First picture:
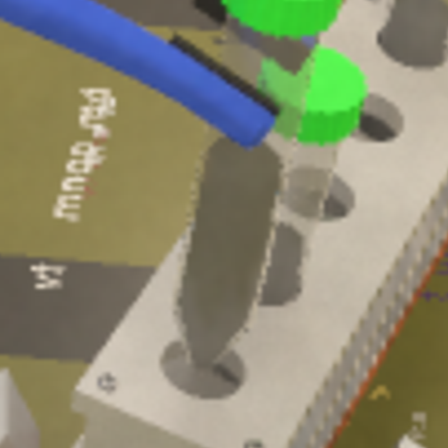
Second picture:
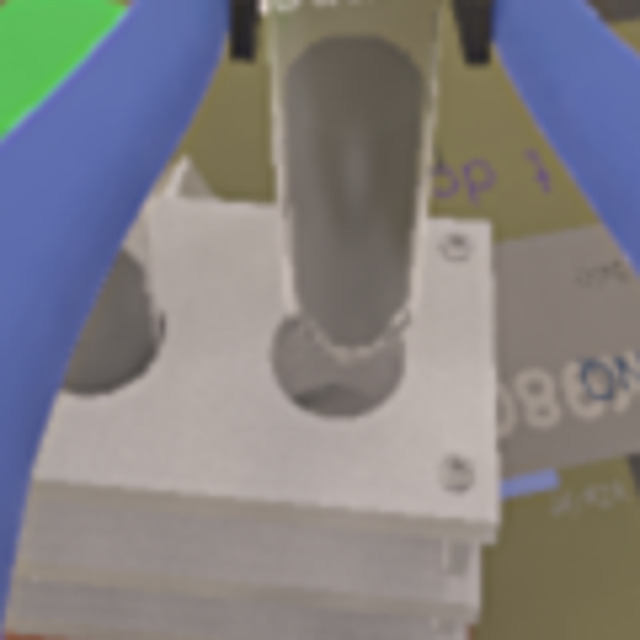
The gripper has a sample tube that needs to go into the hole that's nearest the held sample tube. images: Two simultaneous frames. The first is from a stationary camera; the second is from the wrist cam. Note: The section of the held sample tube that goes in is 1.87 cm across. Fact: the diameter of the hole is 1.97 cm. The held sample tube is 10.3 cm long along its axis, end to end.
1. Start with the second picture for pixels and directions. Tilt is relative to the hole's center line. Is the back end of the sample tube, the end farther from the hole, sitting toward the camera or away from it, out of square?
Toward the camera
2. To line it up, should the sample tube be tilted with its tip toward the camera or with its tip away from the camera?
Tilt it 2° with its tip toward the camera.
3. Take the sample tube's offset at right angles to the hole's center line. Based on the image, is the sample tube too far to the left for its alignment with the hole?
No
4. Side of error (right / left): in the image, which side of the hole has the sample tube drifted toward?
Right
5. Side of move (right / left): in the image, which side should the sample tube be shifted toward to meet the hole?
Left
